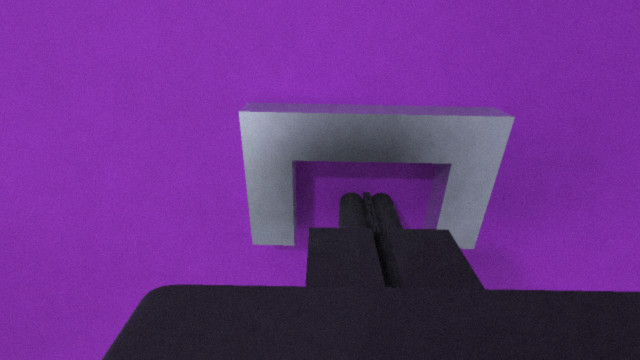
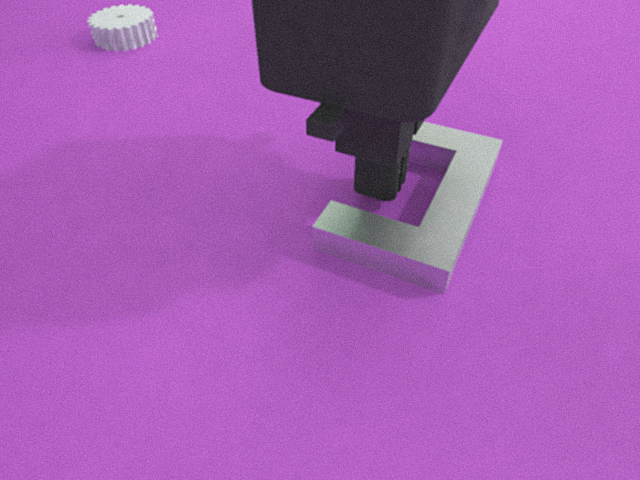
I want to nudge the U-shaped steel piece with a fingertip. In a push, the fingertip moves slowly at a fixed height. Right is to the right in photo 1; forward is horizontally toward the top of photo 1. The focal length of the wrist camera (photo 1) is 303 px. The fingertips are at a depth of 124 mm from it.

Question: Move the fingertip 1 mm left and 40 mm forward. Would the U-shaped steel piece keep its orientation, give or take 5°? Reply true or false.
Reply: true
